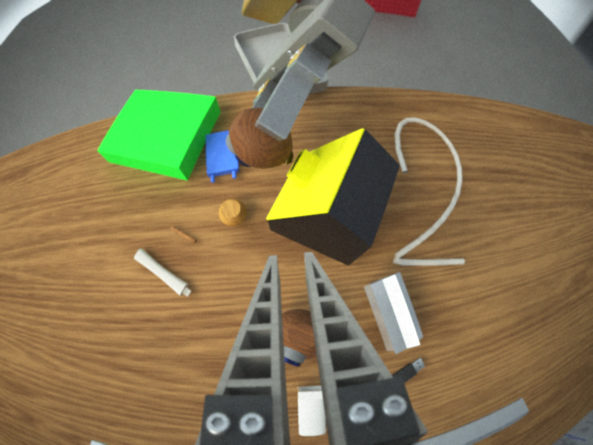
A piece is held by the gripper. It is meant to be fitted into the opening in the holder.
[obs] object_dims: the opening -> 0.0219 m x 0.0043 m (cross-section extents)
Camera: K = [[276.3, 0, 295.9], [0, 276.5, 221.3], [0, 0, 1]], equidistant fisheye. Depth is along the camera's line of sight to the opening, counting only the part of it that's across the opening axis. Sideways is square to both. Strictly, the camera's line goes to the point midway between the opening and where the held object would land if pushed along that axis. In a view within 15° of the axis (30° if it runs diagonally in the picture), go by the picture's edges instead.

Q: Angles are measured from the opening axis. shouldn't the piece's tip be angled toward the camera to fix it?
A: yes
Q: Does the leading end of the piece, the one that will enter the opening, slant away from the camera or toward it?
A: away
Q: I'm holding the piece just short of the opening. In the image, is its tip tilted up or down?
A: Up
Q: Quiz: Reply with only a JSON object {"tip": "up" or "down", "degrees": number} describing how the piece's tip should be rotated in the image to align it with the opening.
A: {"tip": "down", "degrees": 2}
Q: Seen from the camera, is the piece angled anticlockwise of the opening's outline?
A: Yes
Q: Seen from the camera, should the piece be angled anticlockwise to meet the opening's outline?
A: No
